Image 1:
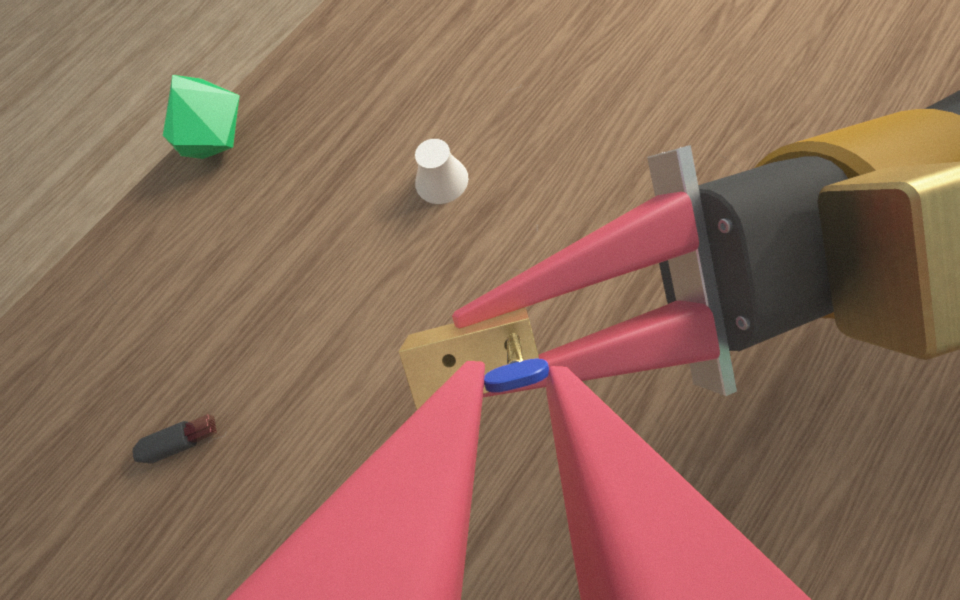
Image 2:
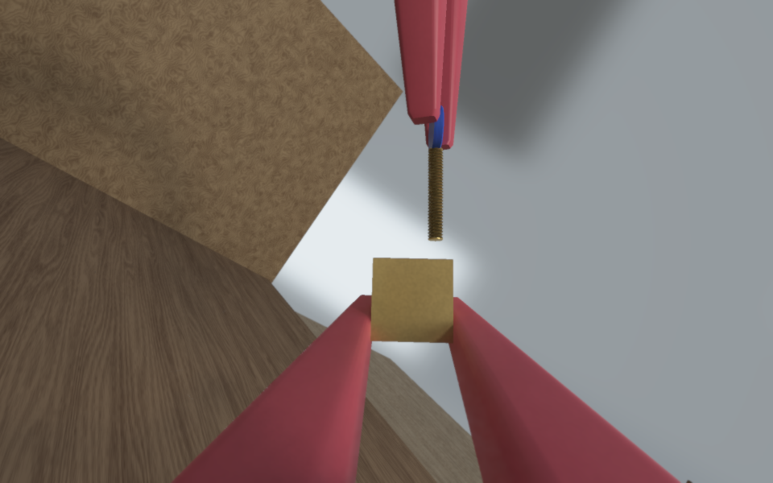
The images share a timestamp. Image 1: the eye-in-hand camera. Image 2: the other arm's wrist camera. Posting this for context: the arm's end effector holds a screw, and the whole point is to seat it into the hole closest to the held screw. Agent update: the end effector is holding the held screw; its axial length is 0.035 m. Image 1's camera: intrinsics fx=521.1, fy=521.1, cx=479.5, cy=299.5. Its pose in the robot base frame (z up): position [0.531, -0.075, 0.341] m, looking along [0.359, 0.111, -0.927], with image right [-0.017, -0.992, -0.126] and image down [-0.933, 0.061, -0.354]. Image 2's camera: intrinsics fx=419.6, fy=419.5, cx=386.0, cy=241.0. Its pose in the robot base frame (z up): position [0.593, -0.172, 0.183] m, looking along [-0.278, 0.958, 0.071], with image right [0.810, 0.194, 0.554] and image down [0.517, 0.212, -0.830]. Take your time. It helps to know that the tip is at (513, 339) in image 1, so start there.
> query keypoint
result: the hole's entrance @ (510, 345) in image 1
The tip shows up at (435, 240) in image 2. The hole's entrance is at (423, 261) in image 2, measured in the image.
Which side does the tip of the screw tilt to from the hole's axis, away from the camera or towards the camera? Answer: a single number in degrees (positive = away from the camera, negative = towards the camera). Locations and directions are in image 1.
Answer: 0
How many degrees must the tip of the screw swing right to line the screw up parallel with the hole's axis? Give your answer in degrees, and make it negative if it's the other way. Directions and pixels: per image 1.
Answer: -1
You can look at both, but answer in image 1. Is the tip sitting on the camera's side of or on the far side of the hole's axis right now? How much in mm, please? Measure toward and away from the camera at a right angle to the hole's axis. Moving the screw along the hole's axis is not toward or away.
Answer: camera's side, 3 mm
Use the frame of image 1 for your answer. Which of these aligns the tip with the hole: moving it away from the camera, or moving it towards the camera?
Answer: away
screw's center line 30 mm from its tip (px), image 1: (516, 375)
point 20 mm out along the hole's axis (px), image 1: (513, 366)
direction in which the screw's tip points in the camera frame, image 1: [0.05, -0.20, 0.98]
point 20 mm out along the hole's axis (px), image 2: (424, 185)
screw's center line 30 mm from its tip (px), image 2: (435, 128)
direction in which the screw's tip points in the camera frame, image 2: [-0.02, 0.99, -0.16]
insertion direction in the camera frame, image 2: [-0.02, 0.99, -0.14]
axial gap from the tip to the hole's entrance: 5 mm
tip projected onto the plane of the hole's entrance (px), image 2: (435, 260)
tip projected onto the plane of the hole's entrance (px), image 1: (513, 335)
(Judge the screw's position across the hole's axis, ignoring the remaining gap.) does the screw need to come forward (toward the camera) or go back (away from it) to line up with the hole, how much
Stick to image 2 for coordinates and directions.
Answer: back, 1 mm
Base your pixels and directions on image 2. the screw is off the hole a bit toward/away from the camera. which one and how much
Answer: toward, 1 mm
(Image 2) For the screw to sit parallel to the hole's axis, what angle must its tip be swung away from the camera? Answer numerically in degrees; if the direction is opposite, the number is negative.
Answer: 1
